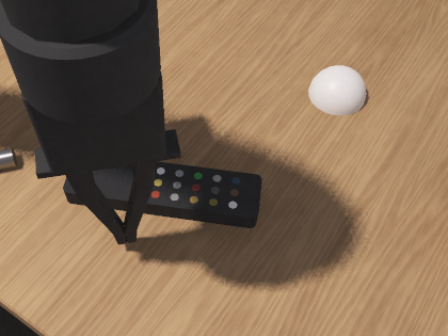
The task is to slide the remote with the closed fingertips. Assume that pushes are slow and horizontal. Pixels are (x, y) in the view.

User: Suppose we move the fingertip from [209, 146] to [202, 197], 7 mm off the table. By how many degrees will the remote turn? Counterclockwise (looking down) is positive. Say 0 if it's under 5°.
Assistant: -19
